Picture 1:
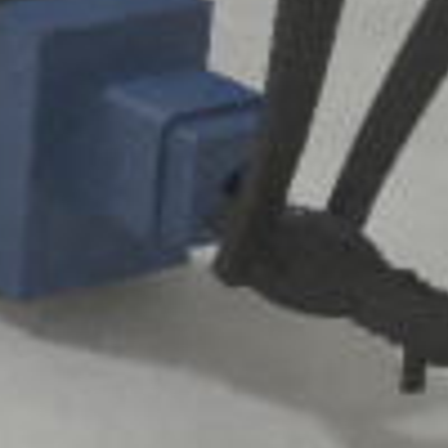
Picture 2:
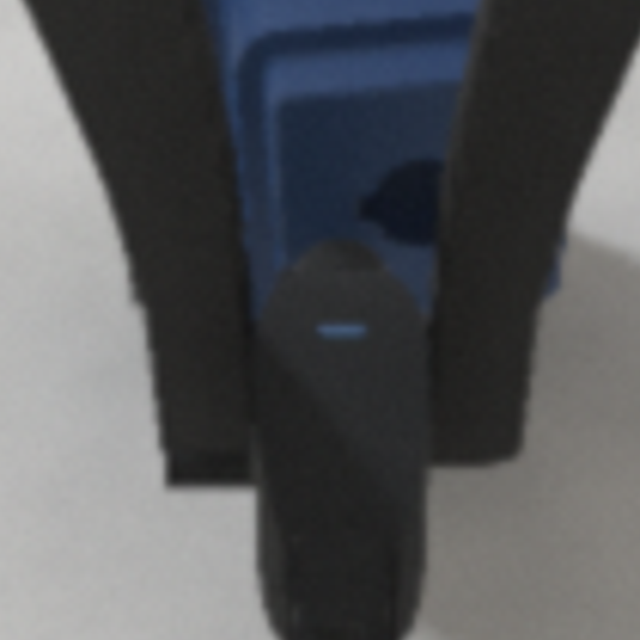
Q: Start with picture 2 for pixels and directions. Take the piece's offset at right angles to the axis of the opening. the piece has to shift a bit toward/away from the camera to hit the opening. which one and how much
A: toward, 2.1 mm
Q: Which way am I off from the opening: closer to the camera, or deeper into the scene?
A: Deeper into the scene.
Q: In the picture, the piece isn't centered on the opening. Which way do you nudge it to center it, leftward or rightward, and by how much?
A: Rightward, 7.4 mm
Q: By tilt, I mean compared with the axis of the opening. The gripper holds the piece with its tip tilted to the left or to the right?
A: The tip is tilted to the right.
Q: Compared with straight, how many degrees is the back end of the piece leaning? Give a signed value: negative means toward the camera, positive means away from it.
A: -4°
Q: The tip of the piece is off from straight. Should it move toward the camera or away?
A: toward
